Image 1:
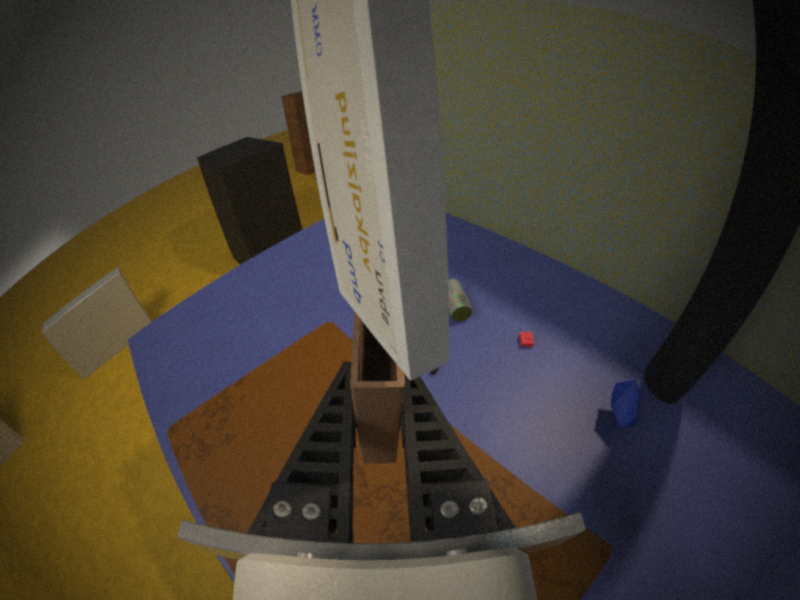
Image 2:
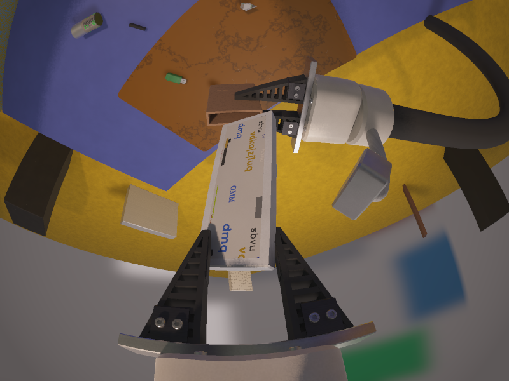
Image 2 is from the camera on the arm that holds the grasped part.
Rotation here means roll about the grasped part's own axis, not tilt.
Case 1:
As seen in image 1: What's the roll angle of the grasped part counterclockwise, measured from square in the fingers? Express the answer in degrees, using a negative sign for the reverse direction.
+26
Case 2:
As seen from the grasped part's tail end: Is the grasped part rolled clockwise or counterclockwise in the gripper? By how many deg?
counterclockwise, 26°
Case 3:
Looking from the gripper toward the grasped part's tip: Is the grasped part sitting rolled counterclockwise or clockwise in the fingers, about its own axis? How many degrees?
counterclockwise, 26°
